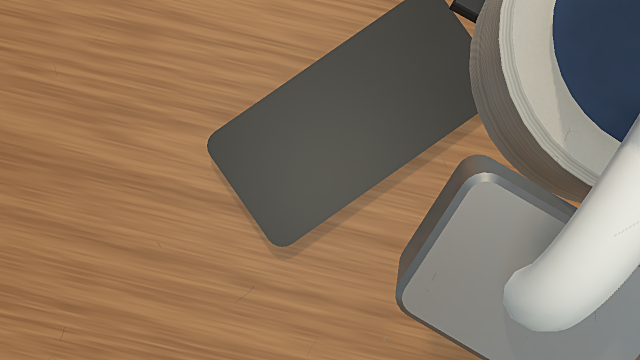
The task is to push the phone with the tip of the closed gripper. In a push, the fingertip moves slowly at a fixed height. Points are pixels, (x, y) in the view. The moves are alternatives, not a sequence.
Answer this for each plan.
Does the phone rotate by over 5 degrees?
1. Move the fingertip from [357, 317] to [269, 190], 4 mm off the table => Yes
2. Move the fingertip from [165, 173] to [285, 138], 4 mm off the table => No
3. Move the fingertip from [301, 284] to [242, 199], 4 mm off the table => Yes
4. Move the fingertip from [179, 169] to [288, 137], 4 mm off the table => No
